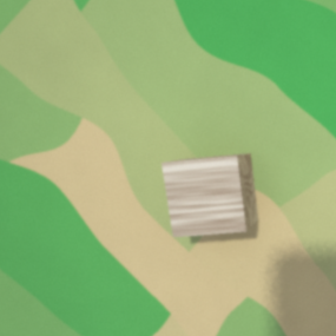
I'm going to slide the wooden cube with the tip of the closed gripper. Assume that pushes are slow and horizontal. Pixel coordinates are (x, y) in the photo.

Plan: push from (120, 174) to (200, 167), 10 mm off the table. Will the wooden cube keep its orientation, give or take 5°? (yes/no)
no
